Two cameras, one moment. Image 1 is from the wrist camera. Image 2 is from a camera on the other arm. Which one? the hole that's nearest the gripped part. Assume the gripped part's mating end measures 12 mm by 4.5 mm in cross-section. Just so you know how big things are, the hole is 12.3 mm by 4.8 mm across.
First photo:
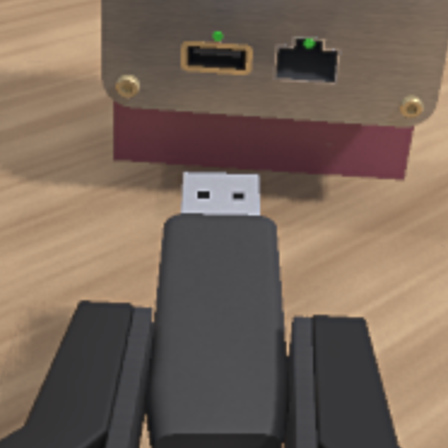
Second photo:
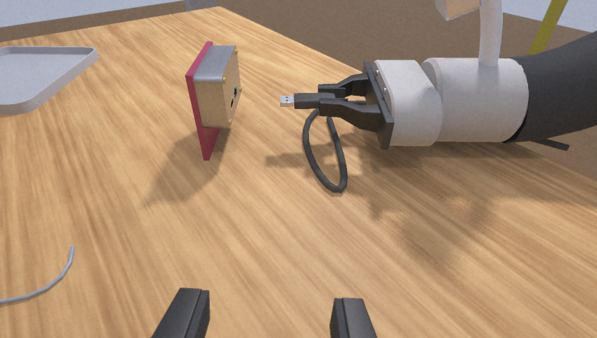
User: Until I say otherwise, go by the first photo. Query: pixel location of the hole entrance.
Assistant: [216, 58]
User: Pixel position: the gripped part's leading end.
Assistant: [220, 184]
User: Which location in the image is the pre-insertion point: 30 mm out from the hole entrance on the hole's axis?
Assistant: [204, 144]
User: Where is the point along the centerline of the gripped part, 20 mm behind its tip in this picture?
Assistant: [219, 275]
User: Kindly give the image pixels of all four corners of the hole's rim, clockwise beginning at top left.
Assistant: [187, 45], [247, 50], [245, 70], [186, 65]
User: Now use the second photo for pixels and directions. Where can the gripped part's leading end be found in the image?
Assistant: [280, 101]
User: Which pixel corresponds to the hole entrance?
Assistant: [232, 102]
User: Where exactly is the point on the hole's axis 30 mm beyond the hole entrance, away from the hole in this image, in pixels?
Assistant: [267, 103]
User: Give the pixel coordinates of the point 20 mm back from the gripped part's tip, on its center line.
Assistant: [303, 100]
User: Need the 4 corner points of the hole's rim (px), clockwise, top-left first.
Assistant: [232, 97], [233, 102], [231, 109], [230, 103]
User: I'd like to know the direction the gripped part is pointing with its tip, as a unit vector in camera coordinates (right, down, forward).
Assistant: [-1.00, 0.03, -0.04]
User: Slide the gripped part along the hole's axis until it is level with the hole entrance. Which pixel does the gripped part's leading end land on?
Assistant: [232, 100]
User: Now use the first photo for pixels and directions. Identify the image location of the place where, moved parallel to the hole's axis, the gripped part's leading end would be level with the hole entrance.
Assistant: [233, 58]
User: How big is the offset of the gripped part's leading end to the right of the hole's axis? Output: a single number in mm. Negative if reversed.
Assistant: 3.4
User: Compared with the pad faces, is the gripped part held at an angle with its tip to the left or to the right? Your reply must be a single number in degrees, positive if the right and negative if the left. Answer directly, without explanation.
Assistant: -3
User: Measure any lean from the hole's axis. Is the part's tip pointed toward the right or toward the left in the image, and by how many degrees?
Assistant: Toward the left, 3°
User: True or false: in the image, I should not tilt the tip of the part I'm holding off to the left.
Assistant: True
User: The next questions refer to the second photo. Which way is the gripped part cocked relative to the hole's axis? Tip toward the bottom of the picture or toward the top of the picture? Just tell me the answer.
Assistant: Down
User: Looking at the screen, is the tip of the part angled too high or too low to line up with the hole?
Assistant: Too low
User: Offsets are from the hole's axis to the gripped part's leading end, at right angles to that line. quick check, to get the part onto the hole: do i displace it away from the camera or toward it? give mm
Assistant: toward the camera, 3.0 mm
